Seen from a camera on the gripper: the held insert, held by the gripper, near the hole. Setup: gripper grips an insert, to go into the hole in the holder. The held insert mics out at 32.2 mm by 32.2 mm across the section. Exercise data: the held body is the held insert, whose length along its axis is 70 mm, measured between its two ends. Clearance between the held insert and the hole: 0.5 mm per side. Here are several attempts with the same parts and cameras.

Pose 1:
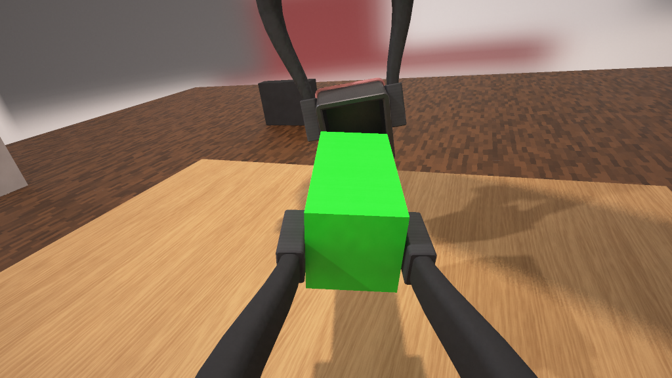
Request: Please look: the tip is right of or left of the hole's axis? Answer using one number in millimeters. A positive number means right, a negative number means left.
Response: -4.5
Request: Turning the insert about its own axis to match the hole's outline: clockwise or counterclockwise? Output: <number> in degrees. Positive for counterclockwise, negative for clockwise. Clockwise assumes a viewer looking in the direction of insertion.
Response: 12
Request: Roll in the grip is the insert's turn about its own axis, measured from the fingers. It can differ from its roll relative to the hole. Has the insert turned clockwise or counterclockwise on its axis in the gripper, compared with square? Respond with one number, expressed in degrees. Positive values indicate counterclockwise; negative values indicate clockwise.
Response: 0
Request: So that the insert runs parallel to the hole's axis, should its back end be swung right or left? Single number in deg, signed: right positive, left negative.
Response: 2
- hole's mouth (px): [356, 133]

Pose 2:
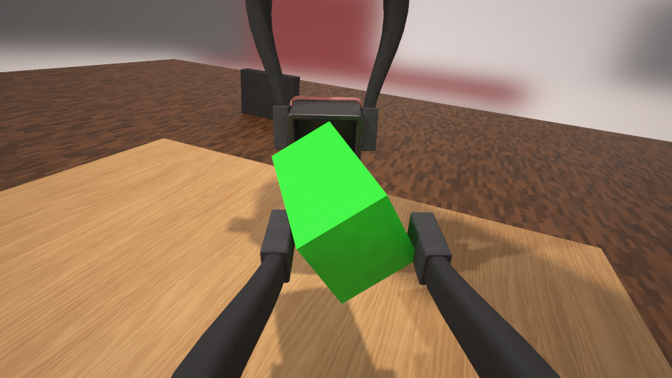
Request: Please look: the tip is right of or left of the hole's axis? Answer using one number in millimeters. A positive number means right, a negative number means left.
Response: -4.0
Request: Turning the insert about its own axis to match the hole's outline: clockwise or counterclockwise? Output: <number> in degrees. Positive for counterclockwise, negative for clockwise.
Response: -29
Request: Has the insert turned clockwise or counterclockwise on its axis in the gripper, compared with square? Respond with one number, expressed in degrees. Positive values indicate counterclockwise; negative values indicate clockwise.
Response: 29
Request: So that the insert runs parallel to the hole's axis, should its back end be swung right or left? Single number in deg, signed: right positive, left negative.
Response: -15
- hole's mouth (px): [324, 150]

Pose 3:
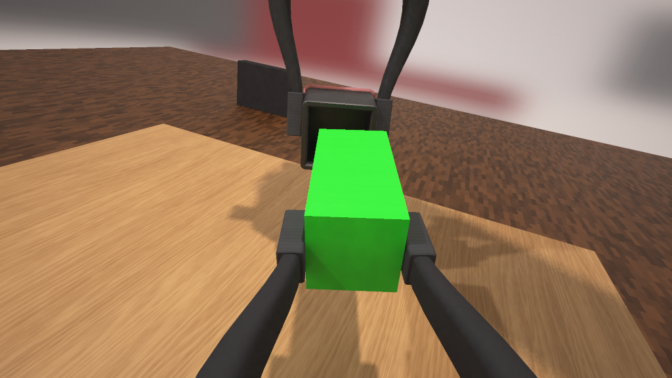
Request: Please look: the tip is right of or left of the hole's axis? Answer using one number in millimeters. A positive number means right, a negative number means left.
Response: 6.2
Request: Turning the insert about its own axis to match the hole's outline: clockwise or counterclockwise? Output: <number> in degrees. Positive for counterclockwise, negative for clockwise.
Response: -3
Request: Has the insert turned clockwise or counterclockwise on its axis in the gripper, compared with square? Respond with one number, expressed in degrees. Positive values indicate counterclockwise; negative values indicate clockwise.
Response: 0
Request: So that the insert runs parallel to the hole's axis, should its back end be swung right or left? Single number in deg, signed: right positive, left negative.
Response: 2
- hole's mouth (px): [337, 139]

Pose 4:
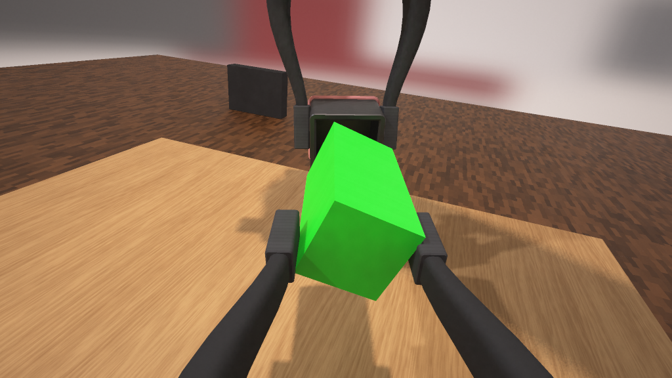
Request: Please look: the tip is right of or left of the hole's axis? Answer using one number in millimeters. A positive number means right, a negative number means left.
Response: 0.0
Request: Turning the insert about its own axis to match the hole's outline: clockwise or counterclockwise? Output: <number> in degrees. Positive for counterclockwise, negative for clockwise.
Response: 24
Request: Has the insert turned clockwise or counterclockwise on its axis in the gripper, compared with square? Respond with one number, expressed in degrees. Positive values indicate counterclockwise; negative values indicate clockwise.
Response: -24
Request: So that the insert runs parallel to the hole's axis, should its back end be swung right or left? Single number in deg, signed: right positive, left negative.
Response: 2
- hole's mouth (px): [346, 150]

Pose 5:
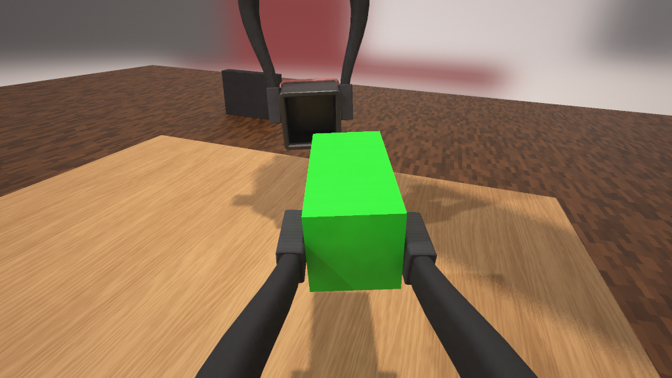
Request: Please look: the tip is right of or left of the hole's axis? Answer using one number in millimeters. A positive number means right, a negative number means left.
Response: 17.4
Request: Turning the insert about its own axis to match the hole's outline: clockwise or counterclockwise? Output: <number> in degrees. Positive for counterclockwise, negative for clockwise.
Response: -1
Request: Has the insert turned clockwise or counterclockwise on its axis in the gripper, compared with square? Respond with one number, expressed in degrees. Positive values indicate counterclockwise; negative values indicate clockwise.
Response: 4
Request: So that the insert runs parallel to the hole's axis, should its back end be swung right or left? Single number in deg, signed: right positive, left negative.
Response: 4
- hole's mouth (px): [311, 121]
